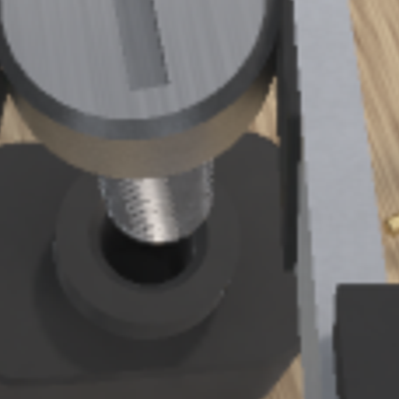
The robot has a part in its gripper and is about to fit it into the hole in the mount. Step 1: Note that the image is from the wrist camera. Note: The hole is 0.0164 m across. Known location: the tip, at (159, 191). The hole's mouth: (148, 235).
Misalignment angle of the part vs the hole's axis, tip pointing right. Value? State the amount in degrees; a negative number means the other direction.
7

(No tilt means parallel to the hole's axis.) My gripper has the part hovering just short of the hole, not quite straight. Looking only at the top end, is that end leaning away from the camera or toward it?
Toward the camera.

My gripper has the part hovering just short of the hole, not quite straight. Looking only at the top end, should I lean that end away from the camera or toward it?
Away from the camera.

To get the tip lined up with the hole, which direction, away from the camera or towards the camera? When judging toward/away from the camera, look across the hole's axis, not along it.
Away

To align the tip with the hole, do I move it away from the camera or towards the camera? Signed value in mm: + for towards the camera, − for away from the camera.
-5.9
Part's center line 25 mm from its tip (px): (150, 127)
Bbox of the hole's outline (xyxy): [99, 189, 197, 281]
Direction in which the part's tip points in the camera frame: [0.00, 0.43, 0.90]
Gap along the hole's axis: 36.2 mm
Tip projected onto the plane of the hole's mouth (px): (139, 267)
